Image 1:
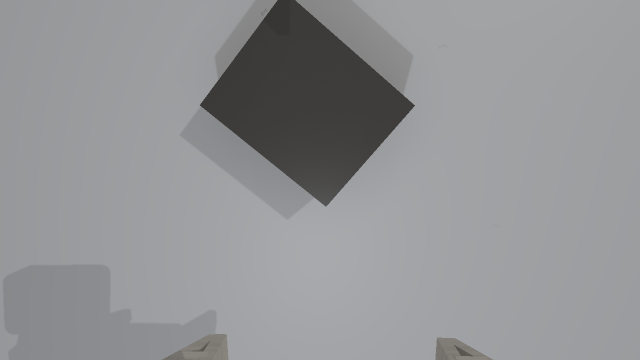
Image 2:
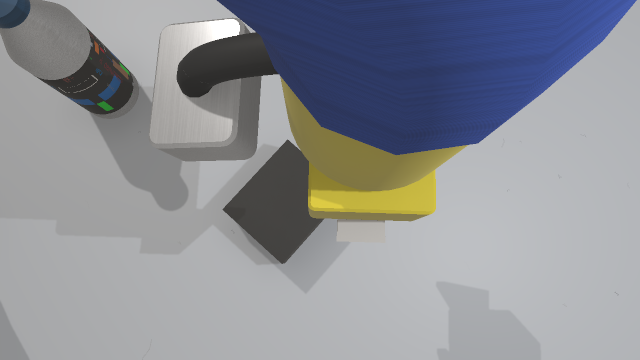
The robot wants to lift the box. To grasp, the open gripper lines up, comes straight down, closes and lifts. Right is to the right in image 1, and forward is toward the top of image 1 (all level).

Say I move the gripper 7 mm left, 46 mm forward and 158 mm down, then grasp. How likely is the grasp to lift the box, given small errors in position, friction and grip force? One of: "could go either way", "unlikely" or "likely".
unlikely

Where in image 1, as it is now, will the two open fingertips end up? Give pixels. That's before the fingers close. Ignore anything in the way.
(277, 111) and (363, 111)

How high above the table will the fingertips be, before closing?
15 mm
